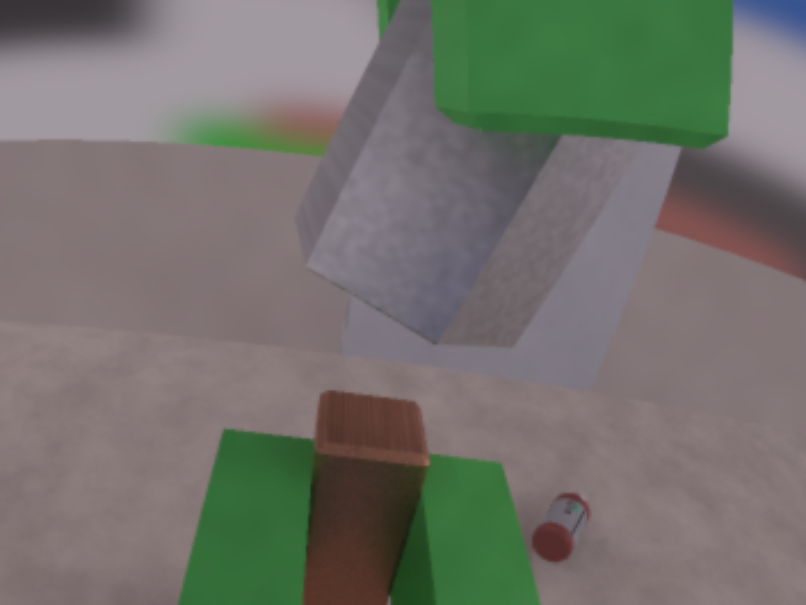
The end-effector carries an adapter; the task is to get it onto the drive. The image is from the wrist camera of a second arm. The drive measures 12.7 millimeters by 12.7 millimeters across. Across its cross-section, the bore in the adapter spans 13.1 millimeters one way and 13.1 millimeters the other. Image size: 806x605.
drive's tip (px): [373, 420]
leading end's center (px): [401, 281]
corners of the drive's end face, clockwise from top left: [328, 389], [414, 401], [423, 453], [325, 441]
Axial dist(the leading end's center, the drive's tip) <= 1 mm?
no
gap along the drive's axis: 0.016 m
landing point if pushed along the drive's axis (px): [377, 399]
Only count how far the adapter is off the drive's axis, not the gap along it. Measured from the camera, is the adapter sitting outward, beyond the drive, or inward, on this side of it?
Outward
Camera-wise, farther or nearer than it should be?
Farther
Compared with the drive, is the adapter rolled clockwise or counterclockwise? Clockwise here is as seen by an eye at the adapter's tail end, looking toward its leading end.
counterclockwise
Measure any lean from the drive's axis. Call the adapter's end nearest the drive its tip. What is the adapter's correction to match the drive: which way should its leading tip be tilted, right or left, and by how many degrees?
Right, 16.5 degrees
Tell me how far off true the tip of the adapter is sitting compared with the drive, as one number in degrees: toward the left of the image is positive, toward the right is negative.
16.5°
